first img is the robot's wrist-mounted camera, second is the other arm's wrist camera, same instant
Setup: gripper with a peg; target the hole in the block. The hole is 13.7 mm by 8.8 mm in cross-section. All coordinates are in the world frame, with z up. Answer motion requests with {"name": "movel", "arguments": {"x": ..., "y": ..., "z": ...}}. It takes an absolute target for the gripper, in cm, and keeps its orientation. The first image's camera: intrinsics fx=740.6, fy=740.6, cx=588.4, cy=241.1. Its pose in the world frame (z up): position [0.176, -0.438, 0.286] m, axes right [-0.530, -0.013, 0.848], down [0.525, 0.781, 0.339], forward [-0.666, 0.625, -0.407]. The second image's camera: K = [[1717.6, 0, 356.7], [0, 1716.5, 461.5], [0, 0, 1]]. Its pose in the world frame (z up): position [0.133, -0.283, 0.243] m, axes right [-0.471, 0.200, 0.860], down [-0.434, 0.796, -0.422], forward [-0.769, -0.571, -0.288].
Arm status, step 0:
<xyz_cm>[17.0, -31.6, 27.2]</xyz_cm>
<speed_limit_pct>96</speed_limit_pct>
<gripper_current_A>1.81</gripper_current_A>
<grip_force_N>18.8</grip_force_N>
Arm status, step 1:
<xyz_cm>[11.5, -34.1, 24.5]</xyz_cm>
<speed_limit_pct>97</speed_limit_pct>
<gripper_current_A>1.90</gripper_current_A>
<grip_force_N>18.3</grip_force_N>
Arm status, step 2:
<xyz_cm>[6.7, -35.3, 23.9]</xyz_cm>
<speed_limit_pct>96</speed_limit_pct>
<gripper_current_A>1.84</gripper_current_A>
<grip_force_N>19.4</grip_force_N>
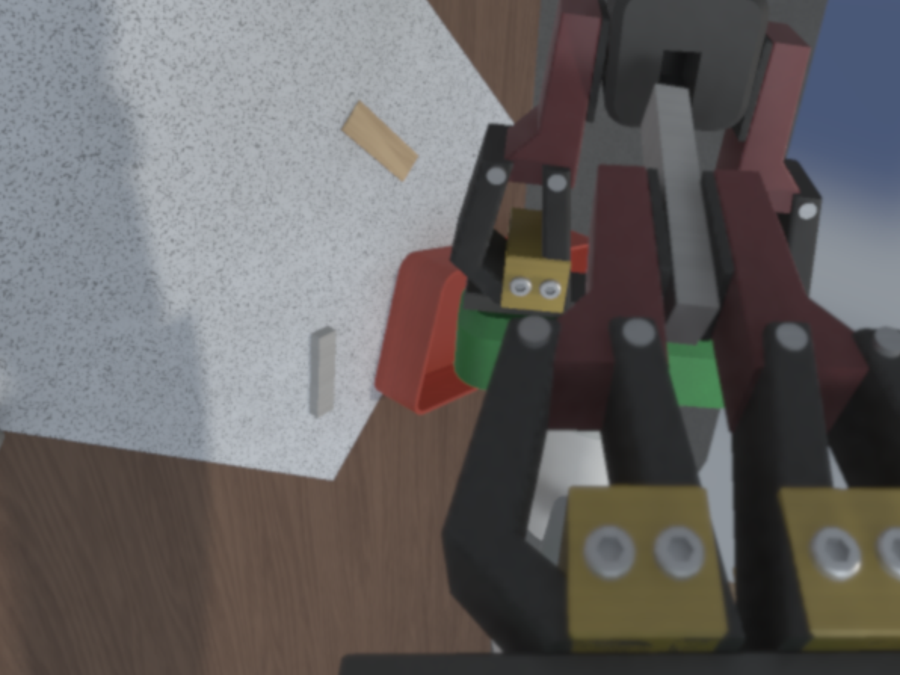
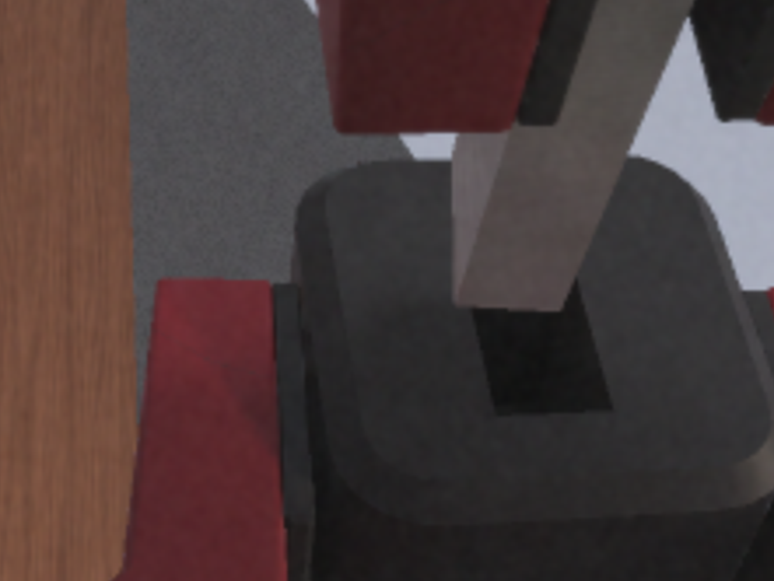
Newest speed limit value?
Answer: 96%

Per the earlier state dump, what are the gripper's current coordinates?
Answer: [6.7, -35.3, 23.9]
